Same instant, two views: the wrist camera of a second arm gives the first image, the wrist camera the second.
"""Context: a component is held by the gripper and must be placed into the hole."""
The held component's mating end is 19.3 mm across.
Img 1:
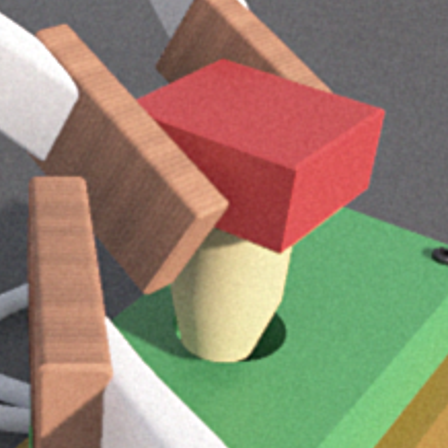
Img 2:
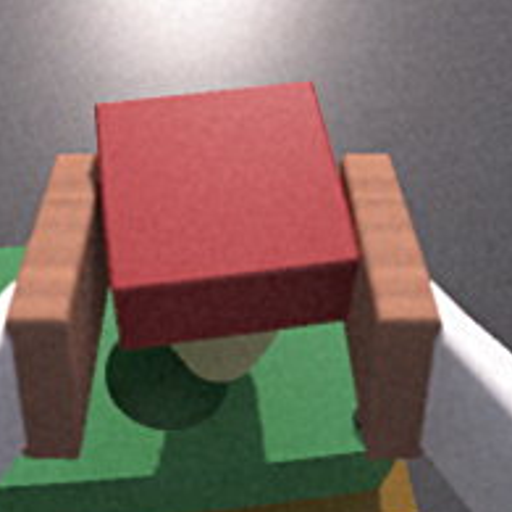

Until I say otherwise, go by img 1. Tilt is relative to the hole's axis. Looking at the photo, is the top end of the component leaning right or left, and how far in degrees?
Right, 2°
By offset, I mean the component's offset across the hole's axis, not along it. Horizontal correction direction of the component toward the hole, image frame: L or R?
R
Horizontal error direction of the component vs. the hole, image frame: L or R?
L
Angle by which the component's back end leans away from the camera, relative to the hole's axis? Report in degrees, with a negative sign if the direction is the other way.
4
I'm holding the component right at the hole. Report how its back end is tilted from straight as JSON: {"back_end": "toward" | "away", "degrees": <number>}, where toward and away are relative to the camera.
{"back_end": "away", "degrees": 4}
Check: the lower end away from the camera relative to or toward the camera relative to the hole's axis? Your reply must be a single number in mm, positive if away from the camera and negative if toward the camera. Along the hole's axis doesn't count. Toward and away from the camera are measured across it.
-9
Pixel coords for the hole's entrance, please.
(229, 325)
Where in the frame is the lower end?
(216, 340)
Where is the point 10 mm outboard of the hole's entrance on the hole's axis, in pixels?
(234, 281)
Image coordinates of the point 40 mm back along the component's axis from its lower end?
(250, 137)
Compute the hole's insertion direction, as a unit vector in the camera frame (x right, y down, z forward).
[0.00, 0.87, 0.49]
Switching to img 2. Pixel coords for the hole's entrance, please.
(167, 373)
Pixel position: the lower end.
(220, 347)
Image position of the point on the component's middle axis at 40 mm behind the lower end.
(220, 202)
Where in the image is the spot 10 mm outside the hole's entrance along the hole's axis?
(169, 344)
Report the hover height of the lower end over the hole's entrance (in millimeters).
3 mm
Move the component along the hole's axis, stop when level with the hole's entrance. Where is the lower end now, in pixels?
(219, 356)
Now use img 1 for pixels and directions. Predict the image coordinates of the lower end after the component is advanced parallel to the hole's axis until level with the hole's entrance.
(214, 354)
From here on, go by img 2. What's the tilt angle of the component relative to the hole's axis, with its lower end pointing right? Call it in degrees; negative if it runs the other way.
4
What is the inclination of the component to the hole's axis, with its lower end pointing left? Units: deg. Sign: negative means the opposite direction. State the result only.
-4
